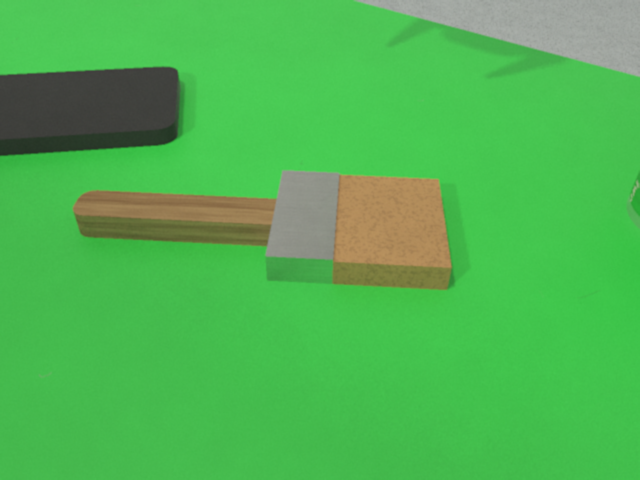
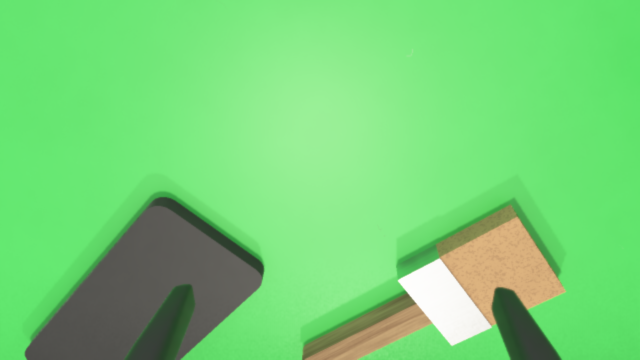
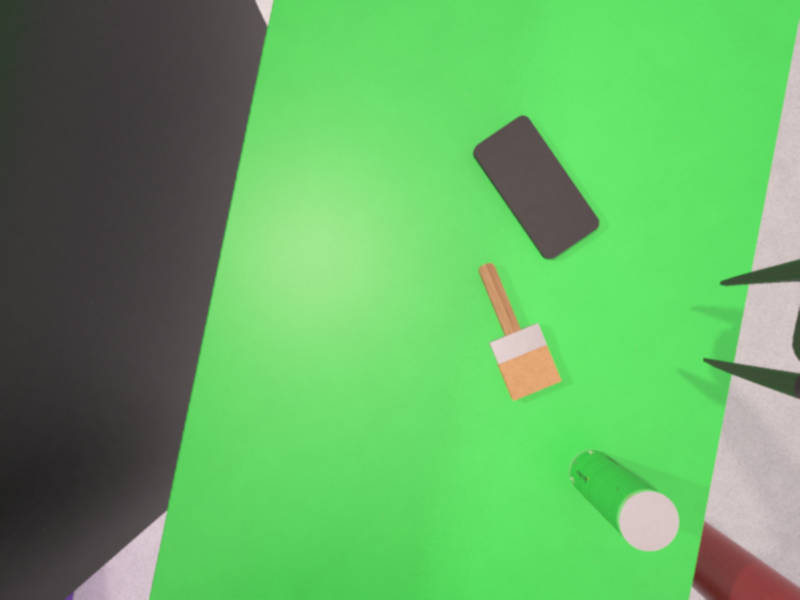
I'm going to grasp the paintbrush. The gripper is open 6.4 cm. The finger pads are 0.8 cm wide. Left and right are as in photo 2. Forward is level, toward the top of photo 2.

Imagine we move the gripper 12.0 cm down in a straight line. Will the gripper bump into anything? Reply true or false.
false
